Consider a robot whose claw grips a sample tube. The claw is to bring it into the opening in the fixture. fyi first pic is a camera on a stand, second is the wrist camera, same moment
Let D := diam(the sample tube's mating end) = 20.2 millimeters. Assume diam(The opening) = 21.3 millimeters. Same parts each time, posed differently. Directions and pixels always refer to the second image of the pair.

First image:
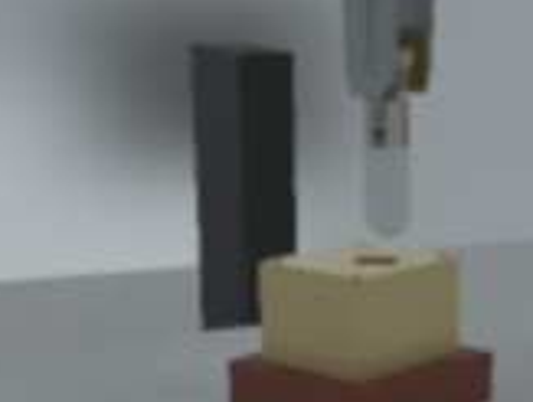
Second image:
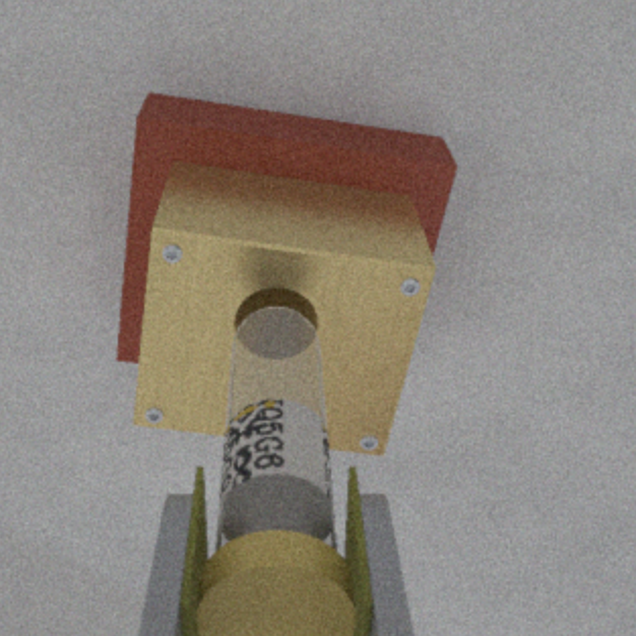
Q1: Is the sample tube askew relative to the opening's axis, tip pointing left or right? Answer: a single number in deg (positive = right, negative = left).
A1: 0

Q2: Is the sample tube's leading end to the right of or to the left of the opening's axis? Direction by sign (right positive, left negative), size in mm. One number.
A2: 0.0

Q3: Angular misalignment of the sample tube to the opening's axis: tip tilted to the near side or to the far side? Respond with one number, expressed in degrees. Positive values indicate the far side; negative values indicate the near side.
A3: -1

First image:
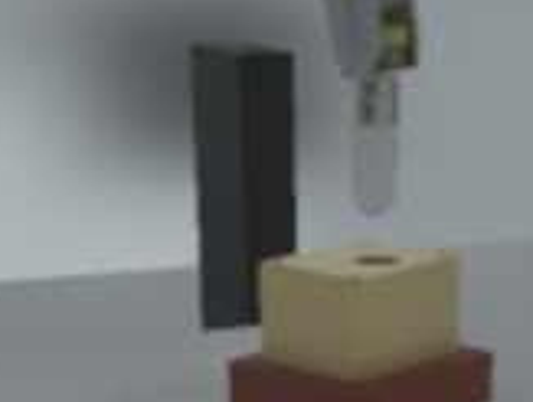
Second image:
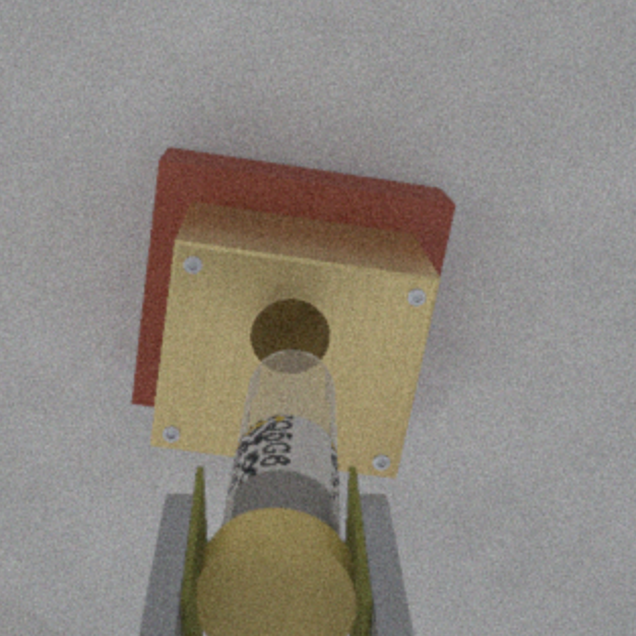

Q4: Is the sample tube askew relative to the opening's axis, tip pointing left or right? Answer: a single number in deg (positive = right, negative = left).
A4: 3

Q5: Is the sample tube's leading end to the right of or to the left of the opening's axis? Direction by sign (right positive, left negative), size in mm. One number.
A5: 0.2

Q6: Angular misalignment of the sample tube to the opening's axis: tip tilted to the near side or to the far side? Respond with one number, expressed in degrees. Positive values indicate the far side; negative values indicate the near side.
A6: 0

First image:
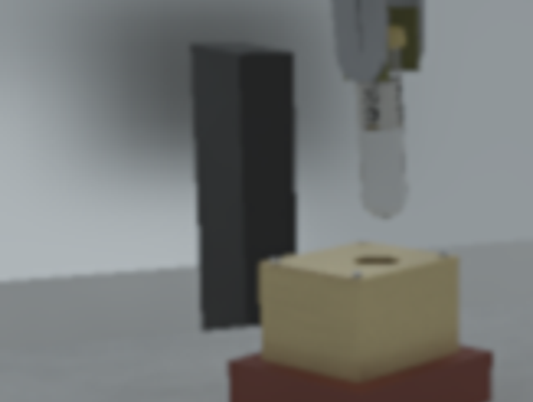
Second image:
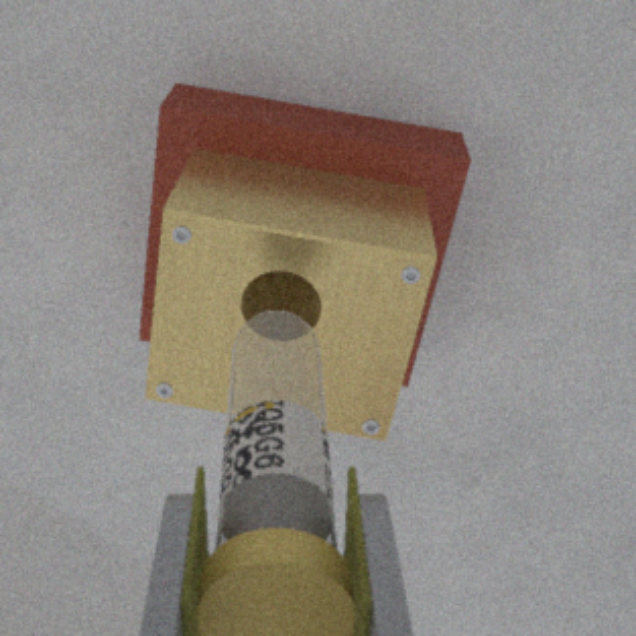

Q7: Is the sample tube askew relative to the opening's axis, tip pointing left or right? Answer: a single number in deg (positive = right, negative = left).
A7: -5
